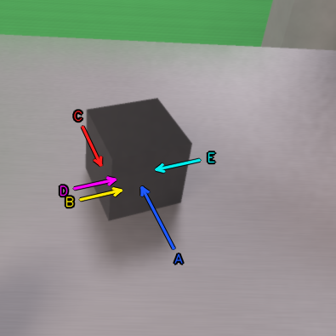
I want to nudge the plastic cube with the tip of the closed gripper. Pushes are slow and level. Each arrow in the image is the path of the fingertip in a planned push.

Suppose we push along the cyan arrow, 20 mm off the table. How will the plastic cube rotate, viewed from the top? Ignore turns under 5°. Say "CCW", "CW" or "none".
CW
